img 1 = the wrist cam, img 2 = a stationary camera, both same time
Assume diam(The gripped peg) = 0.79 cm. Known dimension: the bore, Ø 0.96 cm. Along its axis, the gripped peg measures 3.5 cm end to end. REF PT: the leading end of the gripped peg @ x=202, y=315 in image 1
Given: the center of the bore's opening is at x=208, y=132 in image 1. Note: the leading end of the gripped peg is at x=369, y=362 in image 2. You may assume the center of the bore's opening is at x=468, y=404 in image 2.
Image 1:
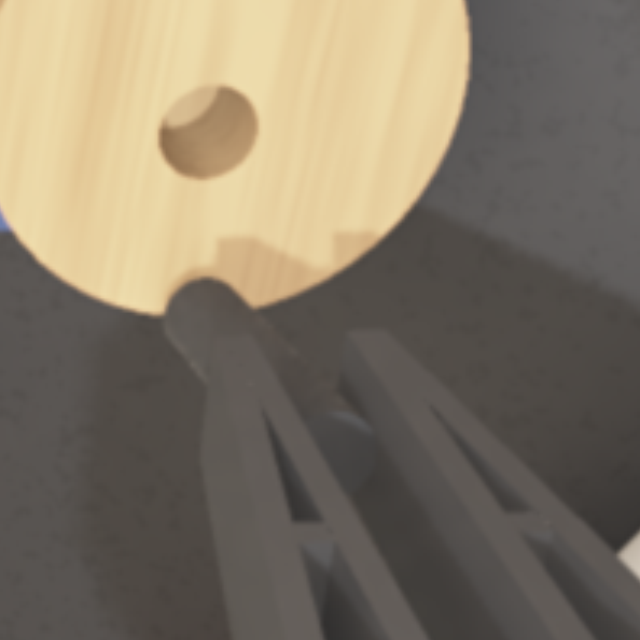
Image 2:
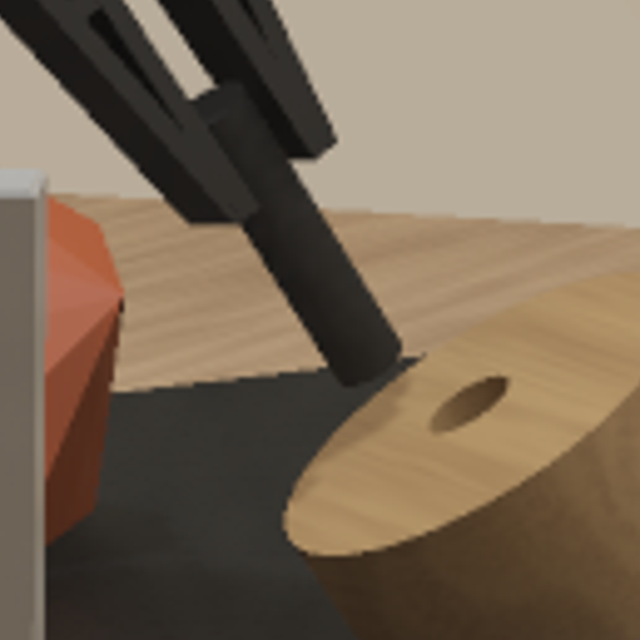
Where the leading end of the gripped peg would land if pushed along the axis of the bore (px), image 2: x=389, y=392
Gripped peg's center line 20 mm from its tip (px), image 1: x=267, y=388
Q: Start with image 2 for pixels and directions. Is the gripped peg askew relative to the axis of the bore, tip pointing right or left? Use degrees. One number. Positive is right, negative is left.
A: -1
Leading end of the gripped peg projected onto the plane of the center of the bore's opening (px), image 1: x=192, y=296
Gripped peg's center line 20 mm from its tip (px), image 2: x=280, y=218
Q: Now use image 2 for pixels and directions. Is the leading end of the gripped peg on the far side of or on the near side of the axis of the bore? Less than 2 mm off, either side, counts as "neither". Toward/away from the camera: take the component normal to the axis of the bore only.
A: Far side
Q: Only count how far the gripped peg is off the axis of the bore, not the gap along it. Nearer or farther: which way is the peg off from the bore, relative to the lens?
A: Farther
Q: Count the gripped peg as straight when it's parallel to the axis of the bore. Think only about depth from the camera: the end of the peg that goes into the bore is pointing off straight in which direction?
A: Away from the camera
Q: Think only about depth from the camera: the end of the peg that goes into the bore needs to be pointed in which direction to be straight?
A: Toward the camera
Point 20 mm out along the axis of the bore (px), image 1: x=268, y=216
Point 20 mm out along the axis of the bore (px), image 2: x=369, y=252
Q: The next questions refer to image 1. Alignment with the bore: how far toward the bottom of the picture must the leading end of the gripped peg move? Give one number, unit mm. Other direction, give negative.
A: -17.4
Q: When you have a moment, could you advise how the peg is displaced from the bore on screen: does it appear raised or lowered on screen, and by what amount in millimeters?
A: Lowered, 17.4 mm
